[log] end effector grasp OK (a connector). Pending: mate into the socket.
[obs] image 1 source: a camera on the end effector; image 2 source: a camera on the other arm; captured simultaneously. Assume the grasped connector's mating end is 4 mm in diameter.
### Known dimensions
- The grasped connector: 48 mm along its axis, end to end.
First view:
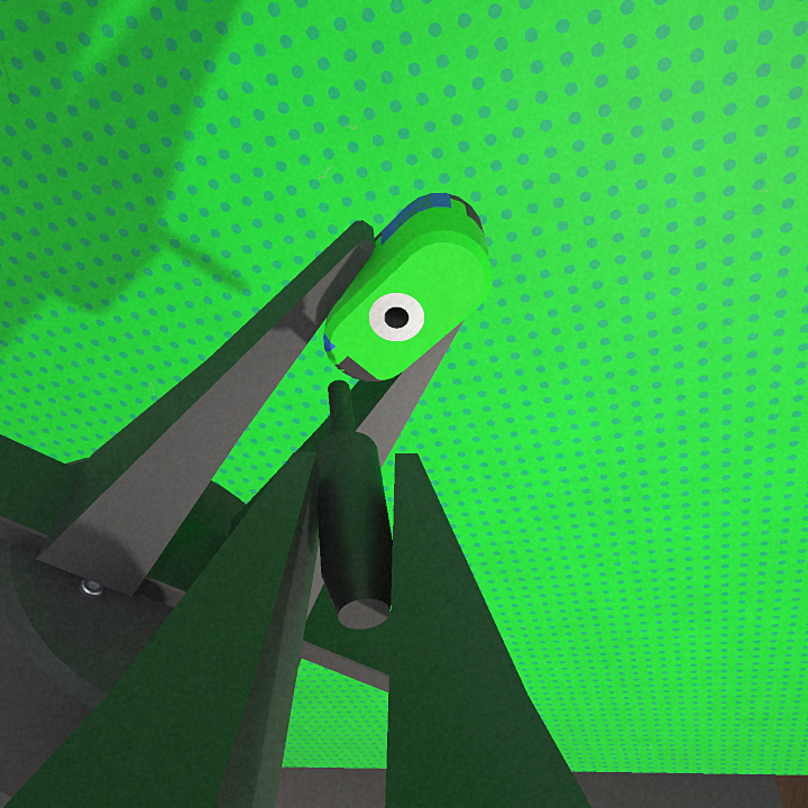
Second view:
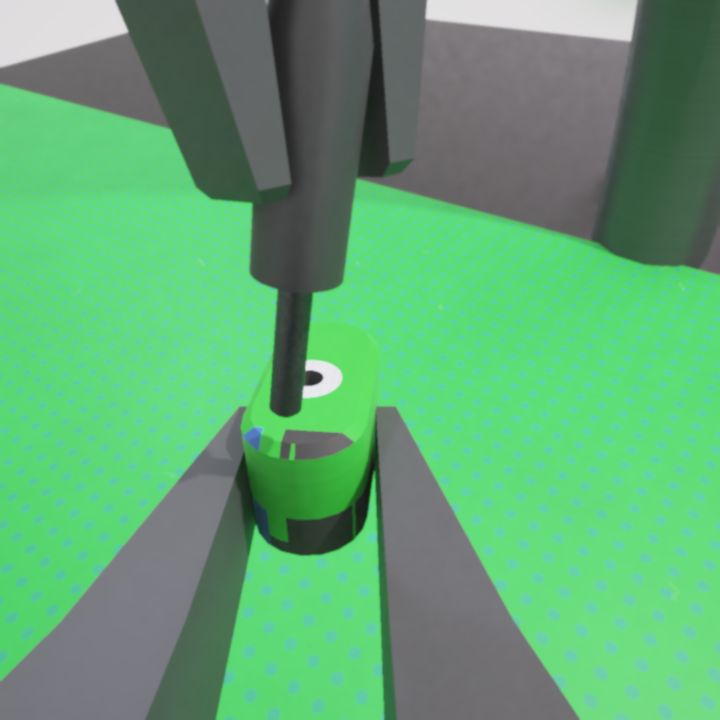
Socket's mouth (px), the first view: [396, 317]
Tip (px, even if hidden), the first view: [338, 386]
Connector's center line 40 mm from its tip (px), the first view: [358, 565]
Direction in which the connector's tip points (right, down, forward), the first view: [-0.14, -0.63, 0.76]
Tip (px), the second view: [285, 411]
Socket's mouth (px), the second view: [308, 378]
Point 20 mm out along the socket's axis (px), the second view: [300, 251]
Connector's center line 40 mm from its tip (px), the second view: [316, 46]
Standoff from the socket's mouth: 5 mm
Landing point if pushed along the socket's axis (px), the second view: [288, 445]
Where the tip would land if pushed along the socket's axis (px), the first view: [340, 369]
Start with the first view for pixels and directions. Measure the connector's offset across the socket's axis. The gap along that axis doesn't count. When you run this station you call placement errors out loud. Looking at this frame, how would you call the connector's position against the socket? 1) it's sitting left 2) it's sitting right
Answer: 1
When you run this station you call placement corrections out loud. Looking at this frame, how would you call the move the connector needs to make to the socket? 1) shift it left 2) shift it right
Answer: 2
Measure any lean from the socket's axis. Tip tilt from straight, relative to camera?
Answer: 2° toward the camera.
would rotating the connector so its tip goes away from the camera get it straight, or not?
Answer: yes
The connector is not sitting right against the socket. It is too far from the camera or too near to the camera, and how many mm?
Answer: Too far from the camera, by 12 mm.
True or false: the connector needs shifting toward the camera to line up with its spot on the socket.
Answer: True
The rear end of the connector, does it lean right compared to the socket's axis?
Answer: Yes
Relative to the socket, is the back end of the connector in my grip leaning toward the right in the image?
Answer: Yes
